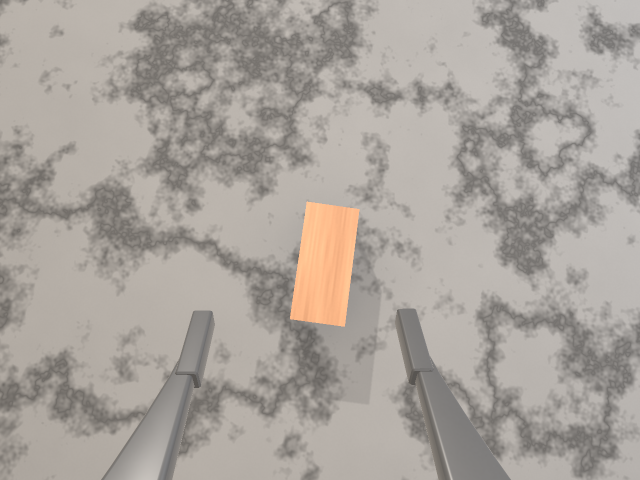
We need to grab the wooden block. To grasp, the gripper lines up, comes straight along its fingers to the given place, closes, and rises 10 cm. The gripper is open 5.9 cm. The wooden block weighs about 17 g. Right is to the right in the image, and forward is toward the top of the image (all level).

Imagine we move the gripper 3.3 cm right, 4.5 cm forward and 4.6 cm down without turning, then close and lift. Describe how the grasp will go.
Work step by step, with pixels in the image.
Open fingertips: (312, 211) and (442, 211)
Their height above the table: 1.4 cm
Way in: a finger hits the wooden block at (311, 241).
Answer: A finger hits the wooden block on the way in.
